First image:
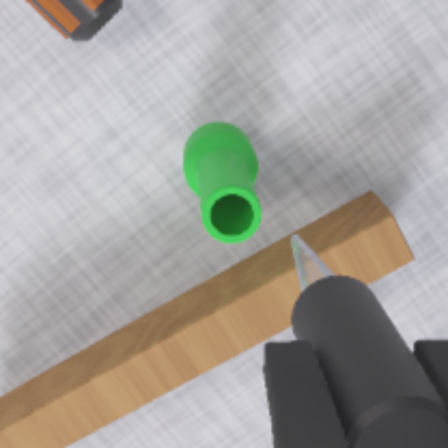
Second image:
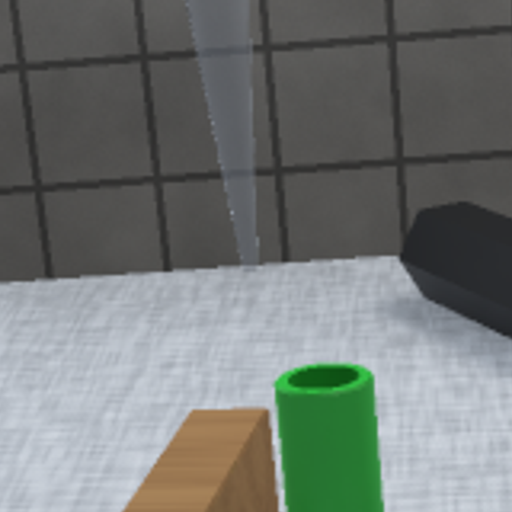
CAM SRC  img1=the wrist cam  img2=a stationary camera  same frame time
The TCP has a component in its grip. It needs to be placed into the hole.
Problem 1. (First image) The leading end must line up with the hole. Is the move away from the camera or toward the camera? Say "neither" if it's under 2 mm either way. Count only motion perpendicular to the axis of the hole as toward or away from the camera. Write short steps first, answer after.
The first image: leading end at [295, 238], hole at [231, 215]
The second image: leading end at [250, 270], hole at [323, 377]
Let g be the gap along the axis, d the offset away from the first image's camera, and s the offset to the right in the first image
s ≈ 11.5 mm
In the first image it looks 7.7 mm out along the axis: 0.26 g + 0.96 d - 0.1 s = 7.7
In the second image it looks 14.7 mm out along the axis: 0.95 g + 0.12 d - 0.29 s = 14.7
Solving: g = 18.5 mm, d = 4.2 mm
Answer: Toward
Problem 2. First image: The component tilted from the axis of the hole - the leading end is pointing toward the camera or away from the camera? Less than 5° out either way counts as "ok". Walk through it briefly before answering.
If it were straight, the component would be seen about 18° from end-on
It's seen about 19° from end-on
Its rear end leans 19 - 18 = 1° away from the camera, so its leading end points toward the camera
Answer: ok
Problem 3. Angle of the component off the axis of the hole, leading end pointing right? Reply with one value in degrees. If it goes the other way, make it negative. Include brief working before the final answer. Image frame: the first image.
Leading end at [295, 238]
50 mm back along its center line: [342, 330]
If it were straight, that would be at [334, 327]
The difference has a component of 7.1 px right
At about 6.31 px/mm, that's 7.1 / 6.31 = 1.1 mm
Its rear end leans asin(1.1 / 50) = 1° that way, so its leading end points left
Answer: -1
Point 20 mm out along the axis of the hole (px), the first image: [237, 239]
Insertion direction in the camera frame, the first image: [-0.02, -0.42, 0.91]
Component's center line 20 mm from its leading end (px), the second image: [232, 119]
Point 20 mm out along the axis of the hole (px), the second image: [311, 236]
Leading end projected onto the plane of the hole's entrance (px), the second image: [263, 403]
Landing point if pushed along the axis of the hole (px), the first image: [285, 216]
